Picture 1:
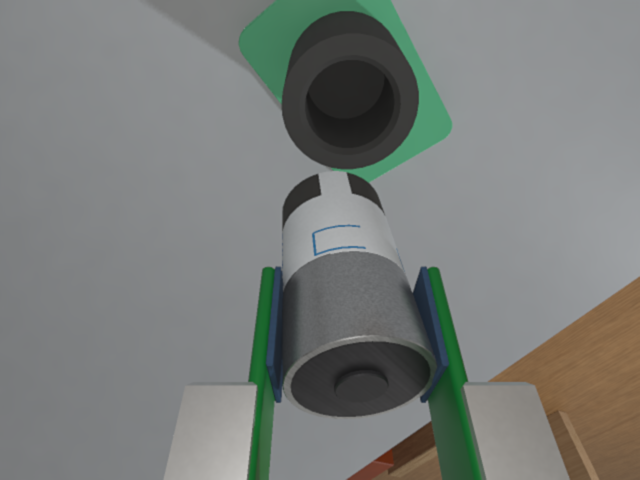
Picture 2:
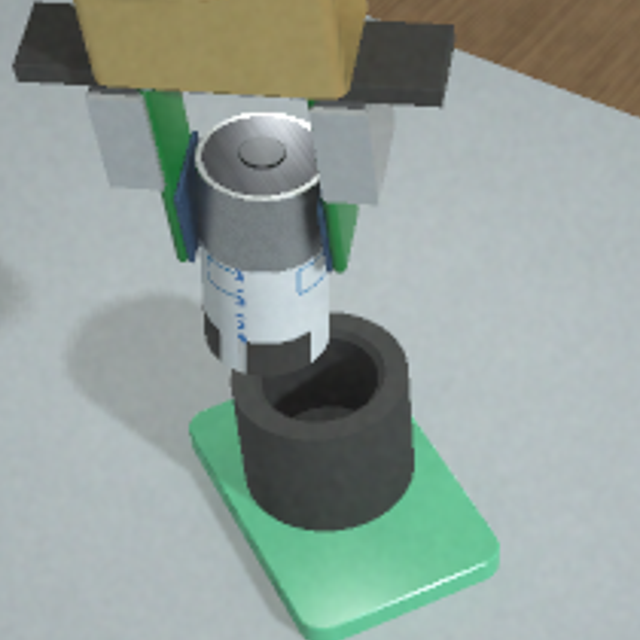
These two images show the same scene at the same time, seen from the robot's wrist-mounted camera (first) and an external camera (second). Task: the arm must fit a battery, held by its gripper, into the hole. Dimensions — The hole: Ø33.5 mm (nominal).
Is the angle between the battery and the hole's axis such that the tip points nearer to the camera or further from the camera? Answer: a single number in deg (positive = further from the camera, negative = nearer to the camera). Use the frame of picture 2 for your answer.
1

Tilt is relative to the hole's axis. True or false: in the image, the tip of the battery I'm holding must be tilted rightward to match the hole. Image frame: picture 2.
True

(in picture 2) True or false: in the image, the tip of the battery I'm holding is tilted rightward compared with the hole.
False

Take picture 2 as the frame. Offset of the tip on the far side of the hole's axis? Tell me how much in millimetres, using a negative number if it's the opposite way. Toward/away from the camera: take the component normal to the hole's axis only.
-18.2
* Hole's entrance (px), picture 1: (349, 109)
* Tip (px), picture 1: (331, 214)
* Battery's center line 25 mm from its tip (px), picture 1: (340, 266)
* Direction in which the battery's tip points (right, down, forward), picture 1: [-0.08, -0.64, 0.76]
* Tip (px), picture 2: (267, 332)
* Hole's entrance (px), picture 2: (319, 374)
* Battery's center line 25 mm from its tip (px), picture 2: (265, 263)
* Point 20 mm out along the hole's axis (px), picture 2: (313, 323)
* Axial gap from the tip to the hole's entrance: 36.8 mm
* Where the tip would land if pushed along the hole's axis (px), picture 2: (280, 426)
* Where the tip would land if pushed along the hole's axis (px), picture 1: (329, 160)

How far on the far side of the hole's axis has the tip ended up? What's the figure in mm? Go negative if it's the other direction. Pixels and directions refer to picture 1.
20.1
